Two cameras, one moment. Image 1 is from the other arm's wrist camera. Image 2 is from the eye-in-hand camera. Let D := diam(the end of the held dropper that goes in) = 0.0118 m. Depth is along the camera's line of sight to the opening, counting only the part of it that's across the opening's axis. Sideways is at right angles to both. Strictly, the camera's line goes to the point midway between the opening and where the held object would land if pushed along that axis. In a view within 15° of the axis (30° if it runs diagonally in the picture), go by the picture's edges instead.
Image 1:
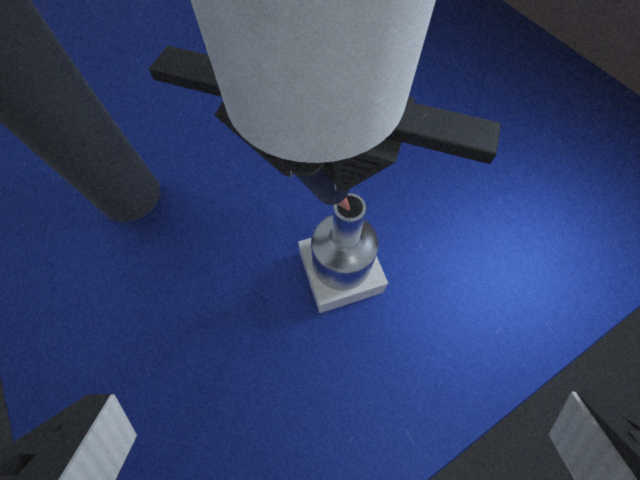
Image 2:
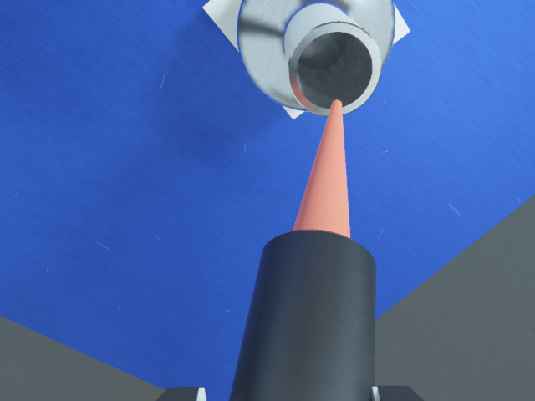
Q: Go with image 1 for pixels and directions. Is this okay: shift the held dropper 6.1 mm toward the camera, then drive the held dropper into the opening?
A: Not yet. That move goes the wrong way. Tilt the held dropper's tail end 13.1° right and 17.7° away from the camera, pivoting on its tip. Move the held dropper 6.1 mm away from the camera. Then guide it straight in.
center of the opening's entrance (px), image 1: (349, 206)
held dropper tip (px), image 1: (348, 208)
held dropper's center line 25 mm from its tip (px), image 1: (340, 198)
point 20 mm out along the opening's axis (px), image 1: (352, 191)
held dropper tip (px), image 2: (336, 103)
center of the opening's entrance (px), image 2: (334, 72)
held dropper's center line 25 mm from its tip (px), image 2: (328, 177)
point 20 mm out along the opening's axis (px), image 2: (345, 94)
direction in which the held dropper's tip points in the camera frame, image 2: [0.18, -0.76, 0.63]
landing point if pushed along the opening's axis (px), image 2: (333, 96)
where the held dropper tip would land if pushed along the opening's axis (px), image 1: (347, 213)

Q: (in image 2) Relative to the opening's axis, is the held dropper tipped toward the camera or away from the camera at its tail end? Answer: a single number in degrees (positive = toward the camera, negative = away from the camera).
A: -13.3
